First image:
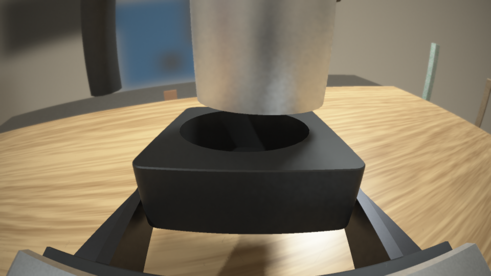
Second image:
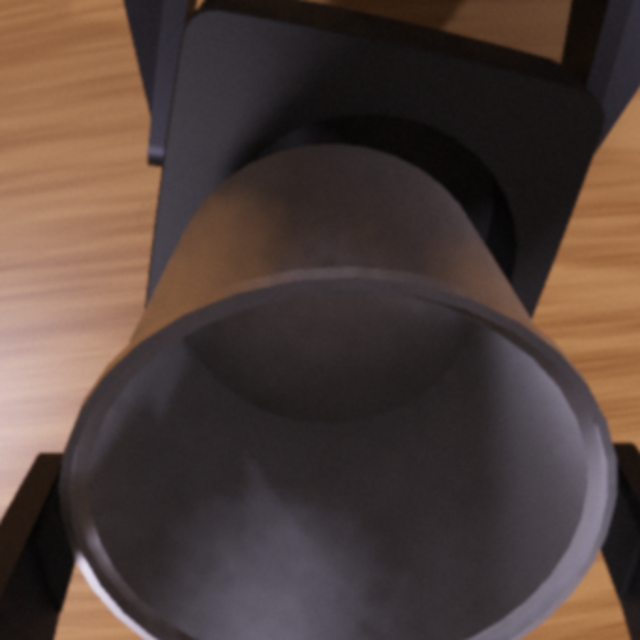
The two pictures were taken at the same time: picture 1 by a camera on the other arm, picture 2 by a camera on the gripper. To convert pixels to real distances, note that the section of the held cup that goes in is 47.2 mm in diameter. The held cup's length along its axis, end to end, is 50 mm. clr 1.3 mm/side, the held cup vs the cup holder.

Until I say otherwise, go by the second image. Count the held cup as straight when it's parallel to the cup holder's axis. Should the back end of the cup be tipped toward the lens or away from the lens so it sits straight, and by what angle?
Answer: Away from the lens, 3°
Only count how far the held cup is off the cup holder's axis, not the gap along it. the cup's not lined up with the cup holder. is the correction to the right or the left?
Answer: to the right
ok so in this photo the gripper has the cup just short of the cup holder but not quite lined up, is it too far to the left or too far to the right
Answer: too far to the left
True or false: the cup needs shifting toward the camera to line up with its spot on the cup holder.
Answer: False
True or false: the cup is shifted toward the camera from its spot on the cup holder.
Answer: True
